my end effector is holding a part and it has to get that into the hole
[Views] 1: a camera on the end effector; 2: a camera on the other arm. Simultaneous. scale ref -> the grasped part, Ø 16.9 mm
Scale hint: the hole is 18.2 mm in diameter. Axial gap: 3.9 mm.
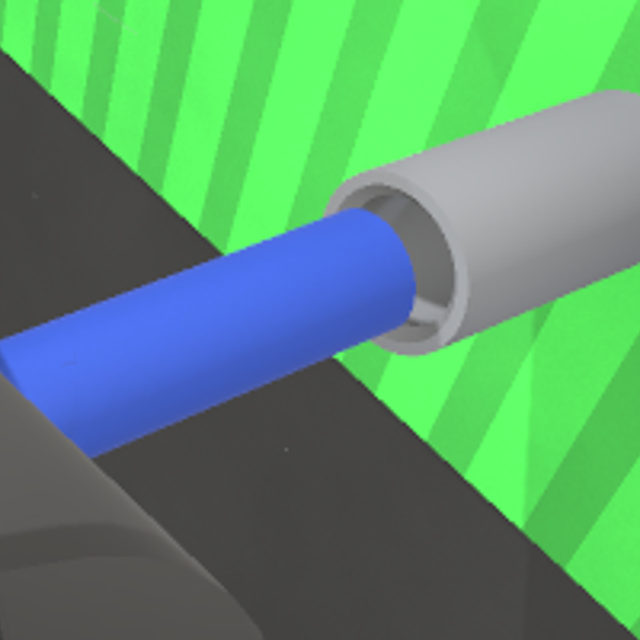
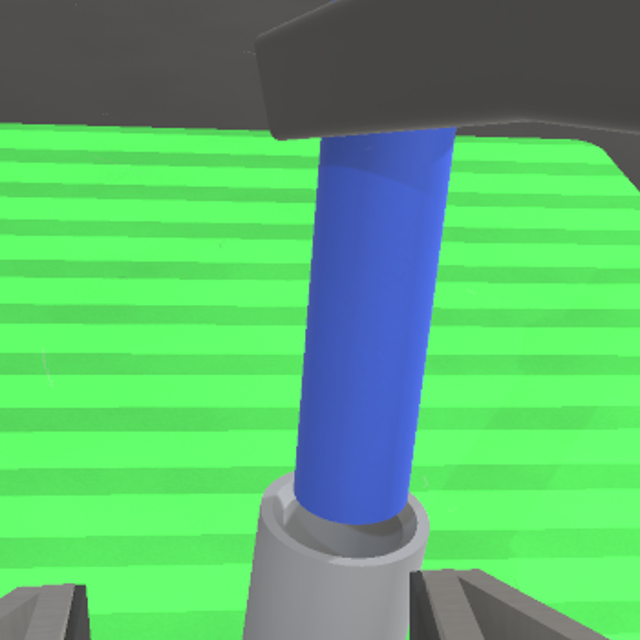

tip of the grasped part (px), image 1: (367, 270)
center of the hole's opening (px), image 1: (389, 264)
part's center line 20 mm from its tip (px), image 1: (244, 319)
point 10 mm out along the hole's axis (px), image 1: (332, 286)
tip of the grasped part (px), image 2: (350, 491)
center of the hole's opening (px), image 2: (344, 514)
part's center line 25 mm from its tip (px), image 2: (366, 341)
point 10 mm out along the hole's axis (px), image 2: (354, 458)
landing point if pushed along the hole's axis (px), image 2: (346, 513)
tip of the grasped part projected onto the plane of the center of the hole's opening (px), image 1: (389, 261)
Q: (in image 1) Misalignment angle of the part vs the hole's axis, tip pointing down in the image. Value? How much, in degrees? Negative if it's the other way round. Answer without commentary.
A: -0.7
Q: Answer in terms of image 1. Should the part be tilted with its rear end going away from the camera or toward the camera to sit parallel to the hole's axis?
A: toward
